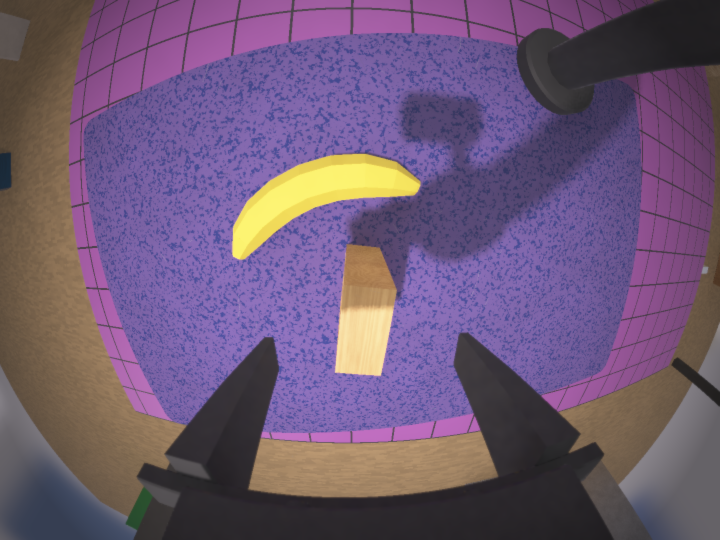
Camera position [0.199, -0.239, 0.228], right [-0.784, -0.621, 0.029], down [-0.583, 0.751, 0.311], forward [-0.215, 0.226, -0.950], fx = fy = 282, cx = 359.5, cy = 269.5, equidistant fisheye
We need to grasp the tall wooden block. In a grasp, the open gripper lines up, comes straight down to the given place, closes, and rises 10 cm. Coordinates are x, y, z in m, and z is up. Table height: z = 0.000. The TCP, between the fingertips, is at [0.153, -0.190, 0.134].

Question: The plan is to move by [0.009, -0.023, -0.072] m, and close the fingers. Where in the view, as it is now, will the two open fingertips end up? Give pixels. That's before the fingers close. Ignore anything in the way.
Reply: [311, 252] and [432, 251]

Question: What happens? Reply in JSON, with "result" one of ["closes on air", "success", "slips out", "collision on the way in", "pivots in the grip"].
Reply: {"result": "slips out"}
